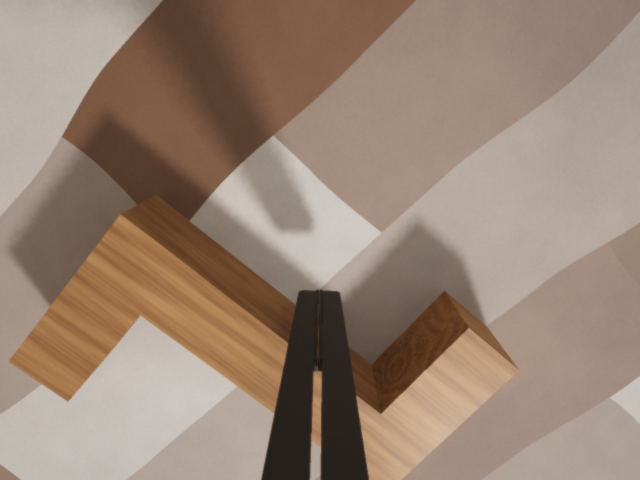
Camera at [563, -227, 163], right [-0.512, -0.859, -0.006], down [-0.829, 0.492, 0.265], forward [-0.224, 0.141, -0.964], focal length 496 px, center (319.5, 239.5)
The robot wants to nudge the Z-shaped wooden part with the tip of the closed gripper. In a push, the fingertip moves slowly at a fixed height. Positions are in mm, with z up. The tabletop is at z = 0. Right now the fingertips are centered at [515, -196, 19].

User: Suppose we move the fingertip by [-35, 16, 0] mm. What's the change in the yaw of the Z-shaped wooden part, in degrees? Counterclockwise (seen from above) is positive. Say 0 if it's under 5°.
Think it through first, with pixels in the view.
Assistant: The push goes from [319, 295] to [332, 401].
In the view, it goes mostly down.
The center of mass is at [268, 342]. Projected to the push's height, it's at [267, 348].
The push's line passes right of the center of mass.
Pushing down, right of the center of mass, turns it clockwise.
Answer: -14

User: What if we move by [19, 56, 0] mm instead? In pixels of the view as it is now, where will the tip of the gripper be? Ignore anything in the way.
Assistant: [138, 330]

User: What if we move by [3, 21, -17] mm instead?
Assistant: [262, 299]

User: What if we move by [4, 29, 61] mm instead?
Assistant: [179, 462]

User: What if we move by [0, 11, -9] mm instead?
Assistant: [290, 301]
